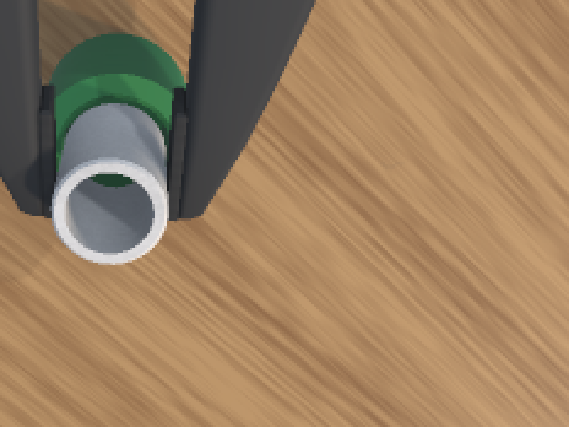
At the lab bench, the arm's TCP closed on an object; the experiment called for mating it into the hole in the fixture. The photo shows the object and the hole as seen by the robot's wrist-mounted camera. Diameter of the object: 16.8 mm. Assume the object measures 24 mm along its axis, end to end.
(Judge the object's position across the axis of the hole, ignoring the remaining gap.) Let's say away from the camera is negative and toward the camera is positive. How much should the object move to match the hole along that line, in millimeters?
-1.4 mm
